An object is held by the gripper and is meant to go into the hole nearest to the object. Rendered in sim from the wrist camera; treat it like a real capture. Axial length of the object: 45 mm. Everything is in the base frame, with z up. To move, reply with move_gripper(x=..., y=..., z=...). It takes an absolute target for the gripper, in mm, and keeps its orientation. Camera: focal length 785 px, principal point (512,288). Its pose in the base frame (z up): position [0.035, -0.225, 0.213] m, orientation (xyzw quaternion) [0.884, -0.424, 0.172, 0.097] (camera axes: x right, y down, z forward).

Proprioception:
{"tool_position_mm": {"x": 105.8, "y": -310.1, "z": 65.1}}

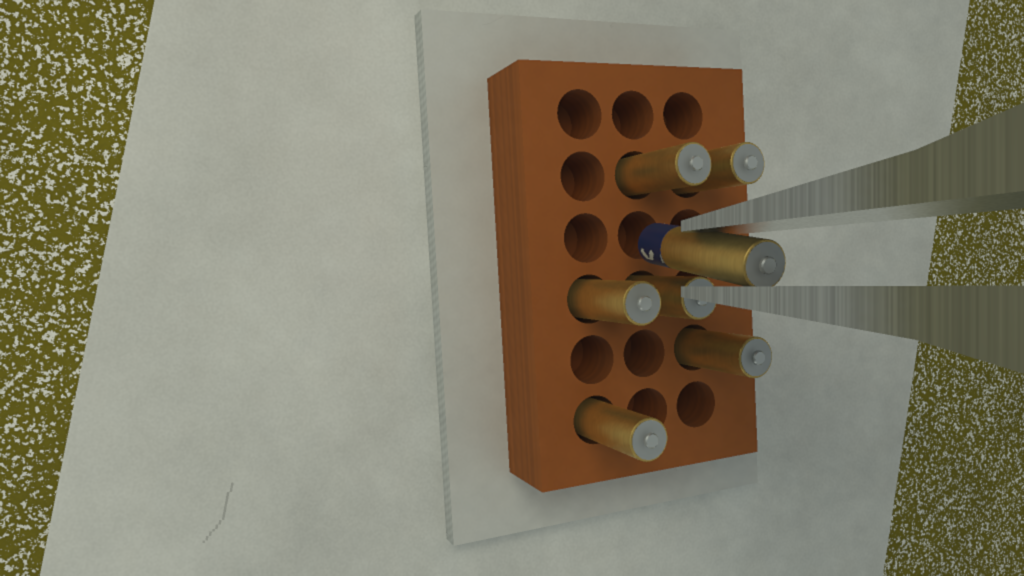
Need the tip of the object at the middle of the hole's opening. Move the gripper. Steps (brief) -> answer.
Now at {"x": 105.8, "y": -310.1, "z": 65.1}
Move by {"x": 4.3, "y": -1.1, "z": -13.8}
x: 105.8 + 4.3 = 110.1
y: -310.1 - 1.1 = -311.2
z: 65.1 - 13.8 = 51.3
Final answer: move_gripper(x=110.1, y=-311.2, z=51.3)
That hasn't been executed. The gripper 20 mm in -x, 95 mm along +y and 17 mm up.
move_gripper(x=85.8, y=-215.1, z=82.1)
